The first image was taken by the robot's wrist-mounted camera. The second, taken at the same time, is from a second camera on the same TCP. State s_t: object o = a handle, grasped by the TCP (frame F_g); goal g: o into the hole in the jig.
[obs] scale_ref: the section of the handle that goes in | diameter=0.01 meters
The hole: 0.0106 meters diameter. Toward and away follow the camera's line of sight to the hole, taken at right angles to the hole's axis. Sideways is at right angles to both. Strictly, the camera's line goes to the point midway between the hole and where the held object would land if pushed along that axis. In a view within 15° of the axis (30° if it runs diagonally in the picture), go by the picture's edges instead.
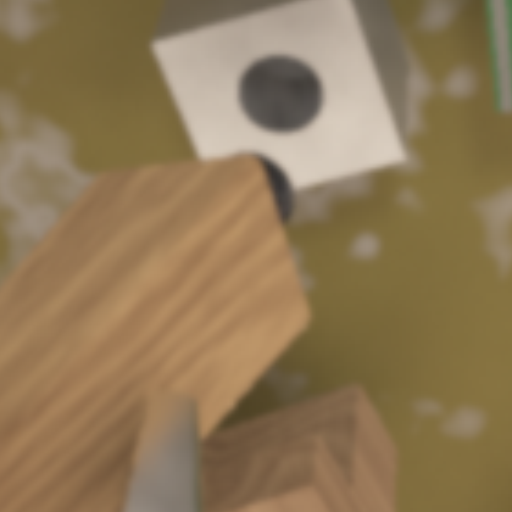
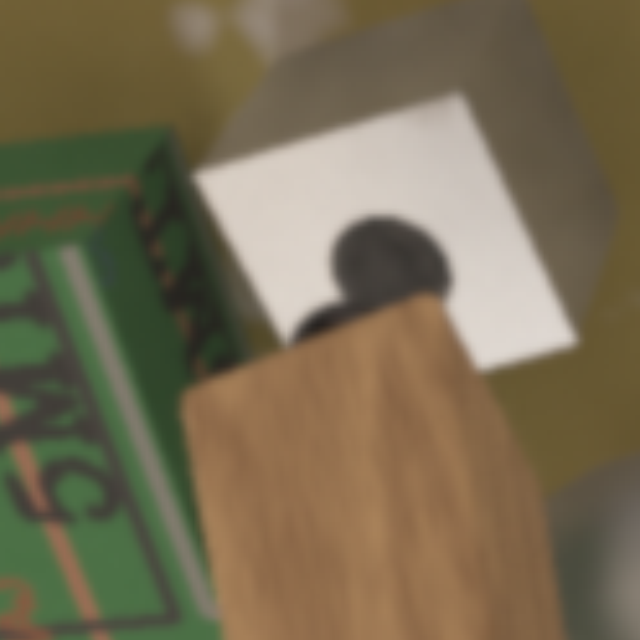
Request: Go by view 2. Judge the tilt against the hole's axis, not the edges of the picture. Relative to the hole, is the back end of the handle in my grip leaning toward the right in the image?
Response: Yes
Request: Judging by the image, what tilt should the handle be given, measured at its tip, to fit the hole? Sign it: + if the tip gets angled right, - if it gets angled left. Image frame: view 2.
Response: 16.5°
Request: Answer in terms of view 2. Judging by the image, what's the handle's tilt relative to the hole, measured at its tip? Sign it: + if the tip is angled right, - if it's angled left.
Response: -16.5°
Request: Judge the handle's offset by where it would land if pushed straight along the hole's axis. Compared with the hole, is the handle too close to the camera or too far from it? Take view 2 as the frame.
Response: Too close
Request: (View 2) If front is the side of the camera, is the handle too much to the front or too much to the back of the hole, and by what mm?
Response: Too much to the front, 2.7 mm.
